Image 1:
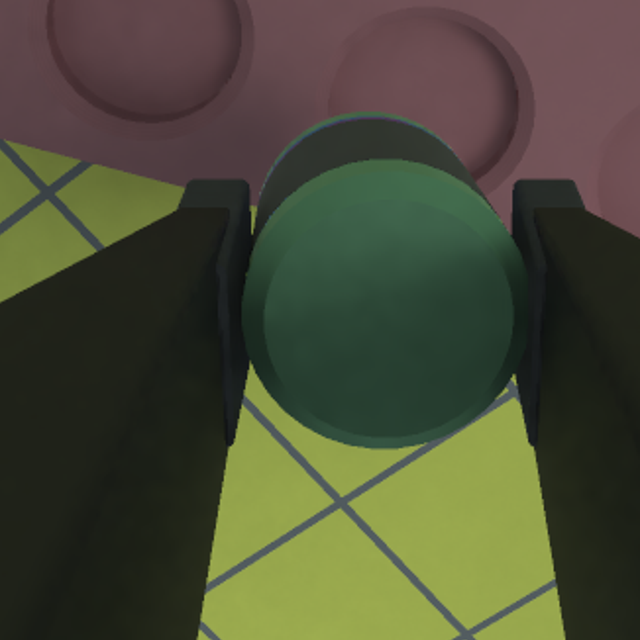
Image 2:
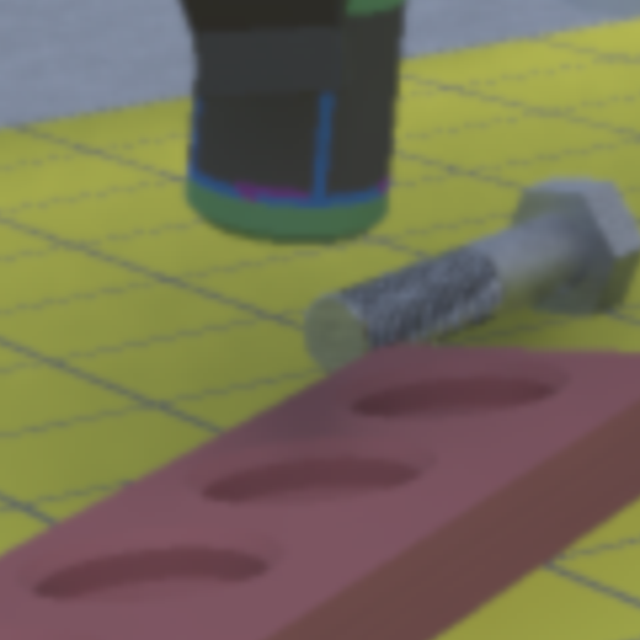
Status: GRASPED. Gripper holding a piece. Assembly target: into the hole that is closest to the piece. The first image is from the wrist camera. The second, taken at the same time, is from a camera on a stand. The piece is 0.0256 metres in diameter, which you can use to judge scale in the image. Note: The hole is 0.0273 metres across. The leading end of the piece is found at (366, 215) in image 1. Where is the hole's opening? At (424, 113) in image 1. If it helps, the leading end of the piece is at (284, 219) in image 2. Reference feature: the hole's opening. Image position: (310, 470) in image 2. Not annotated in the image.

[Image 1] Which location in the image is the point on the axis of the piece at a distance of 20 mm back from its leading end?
(377, 263)
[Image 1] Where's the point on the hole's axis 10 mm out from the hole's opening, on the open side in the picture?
(427, 138)
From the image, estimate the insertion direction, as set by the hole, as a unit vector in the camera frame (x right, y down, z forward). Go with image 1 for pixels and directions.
[0.00, -0.35, 0.94]
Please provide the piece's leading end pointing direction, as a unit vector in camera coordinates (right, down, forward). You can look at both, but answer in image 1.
[-0.07, -0.17, 0.98]
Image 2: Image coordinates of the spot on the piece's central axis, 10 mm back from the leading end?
(291, 141)
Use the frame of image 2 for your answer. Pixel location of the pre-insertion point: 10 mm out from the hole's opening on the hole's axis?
(303, 390)
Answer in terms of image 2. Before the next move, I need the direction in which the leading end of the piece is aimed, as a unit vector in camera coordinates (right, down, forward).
[-0.09, 0.99, 0.14]
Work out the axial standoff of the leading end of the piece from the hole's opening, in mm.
29.8
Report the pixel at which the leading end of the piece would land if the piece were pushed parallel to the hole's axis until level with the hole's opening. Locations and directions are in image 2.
(304, 454)
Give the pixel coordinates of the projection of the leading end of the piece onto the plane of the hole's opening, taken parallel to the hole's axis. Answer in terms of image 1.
(369, 128)
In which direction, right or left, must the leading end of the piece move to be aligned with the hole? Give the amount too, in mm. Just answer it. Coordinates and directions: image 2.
0.6 mm right
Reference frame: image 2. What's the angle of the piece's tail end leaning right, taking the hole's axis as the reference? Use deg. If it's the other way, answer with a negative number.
9
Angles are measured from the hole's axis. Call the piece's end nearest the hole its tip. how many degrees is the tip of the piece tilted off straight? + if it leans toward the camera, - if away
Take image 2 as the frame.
-6°
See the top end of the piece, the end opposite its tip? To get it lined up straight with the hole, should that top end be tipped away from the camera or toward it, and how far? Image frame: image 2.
Away from the camera, 6 degrees.
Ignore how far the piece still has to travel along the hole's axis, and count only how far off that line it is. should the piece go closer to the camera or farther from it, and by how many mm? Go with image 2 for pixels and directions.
closer to the camera, 8.2 mm
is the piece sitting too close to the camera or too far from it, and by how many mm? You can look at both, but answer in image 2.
too far from the camera, 8.2 mm
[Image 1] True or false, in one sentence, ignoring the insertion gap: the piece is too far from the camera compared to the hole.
True, it is too far from the camera.
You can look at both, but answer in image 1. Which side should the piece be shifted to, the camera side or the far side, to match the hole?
The camera side, 2.0 mm.
